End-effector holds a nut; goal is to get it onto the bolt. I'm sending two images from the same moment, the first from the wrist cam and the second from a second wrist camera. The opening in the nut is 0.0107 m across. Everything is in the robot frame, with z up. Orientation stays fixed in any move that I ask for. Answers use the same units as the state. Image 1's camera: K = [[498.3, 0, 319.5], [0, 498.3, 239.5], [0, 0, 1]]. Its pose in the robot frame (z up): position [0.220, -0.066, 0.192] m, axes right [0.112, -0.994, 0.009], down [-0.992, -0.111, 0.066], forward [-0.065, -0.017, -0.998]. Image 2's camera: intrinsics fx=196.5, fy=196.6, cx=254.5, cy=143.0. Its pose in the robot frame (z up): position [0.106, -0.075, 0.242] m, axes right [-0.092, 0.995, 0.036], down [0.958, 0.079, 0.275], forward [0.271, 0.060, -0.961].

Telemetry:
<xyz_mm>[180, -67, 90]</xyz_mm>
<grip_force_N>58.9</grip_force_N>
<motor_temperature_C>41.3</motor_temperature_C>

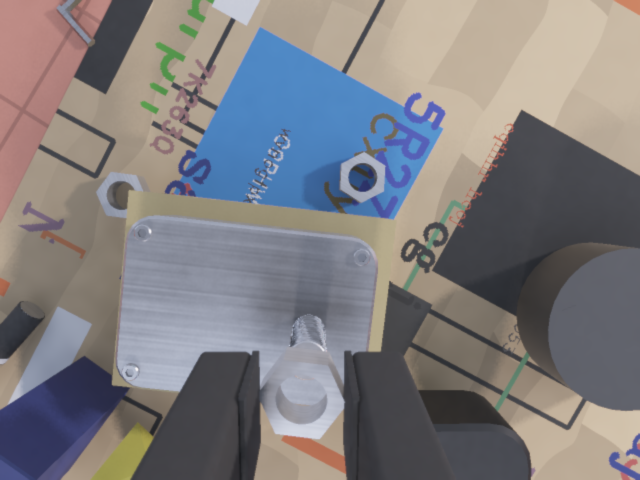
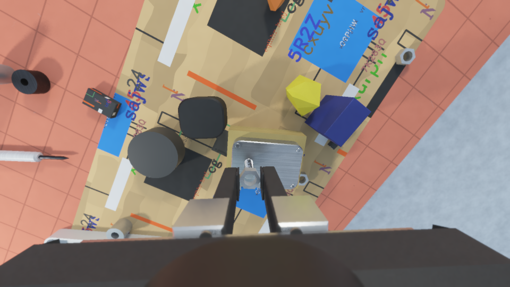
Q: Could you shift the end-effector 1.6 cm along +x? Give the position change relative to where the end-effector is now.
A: [16, 0, 0]

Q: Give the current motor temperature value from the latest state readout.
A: 41.3 C
